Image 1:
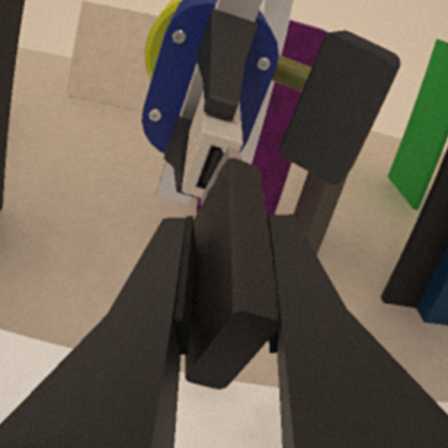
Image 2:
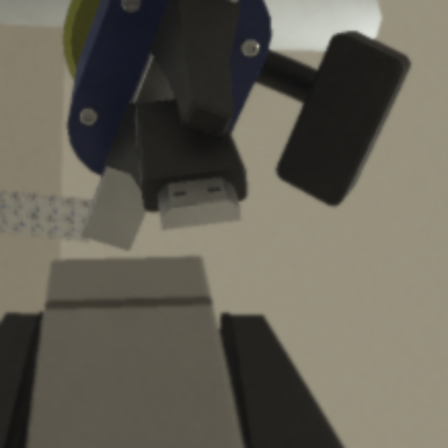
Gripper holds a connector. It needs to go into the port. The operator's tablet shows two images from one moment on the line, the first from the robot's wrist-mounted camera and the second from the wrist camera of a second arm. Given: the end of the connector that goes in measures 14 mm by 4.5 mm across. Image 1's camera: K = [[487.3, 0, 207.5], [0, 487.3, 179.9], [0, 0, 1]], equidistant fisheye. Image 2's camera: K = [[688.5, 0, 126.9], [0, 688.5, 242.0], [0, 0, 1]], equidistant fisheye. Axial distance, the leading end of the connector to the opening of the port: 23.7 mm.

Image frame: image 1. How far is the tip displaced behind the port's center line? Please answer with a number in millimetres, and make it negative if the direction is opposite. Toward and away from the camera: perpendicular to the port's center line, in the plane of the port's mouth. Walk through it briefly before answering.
Image 1: tip at x=223, y=174, port at x=211, y=168
Image 2: tip at x=200, y=214, port at x=127, y=291
Let g be the gap along the axis, d the offset away from image 1's camera, and s the offset to the right in image 1
s ≈ 3.1 mm
In image 1 it looks 1.2 mm out along the axis: 0.51 g + 0.86 d - 0.02 s = 1.2
In image 2 it looks 13.1 mm across the axis (right is positive): -0.95 d + 0.31 s = 13.1
Solving: g = 24.0 mm, d = -12.8 mm
So: -12.8
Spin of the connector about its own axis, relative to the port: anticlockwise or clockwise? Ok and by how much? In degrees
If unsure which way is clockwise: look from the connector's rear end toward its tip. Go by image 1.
Clockwise, 7 degrees
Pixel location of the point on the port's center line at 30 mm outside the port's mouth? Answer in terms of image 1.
x=208, y=236
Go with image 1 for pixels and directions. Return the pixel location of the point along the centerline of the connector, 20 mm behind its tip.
x=225, y=230
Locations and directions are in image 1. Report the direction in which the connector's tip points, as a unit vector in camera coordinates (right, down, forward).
[0.01, -0.54, 0.84]
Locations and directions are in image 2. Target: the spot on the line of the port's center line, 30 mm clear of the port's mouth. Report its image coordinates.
x=123, y=196
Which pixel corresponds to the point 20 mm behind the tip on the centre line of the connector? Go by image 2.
x=189, y=165
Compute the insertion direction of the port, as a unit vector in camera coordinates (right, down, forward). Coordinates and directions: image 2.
[0.02, 0.50, -0.86]
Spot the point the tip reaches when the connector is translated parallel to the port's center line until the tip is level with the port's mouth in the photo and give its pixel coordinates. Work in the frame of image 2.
x=219, y=293
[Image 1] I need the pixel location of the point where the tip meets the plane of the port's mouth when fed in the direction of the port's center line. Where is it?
x=223, y=127
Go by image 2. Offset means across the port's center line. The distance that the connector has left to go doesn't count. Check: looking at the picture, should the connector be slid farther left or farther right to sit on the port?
Farther left
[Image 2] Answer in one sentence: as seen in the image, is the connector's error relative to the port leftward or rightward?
Its error is rightward.
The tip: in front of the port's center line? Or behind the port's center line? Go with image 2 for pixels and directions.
Behind
